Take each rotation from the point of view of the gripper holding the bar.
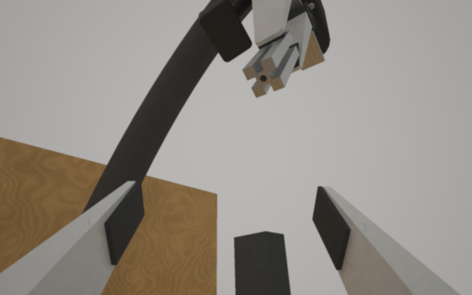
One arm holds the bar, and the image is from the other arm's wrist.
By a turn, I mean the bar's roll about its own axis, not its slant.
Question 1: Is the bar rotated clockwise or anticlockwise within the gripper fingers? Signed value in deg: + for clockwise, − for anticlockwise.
-1
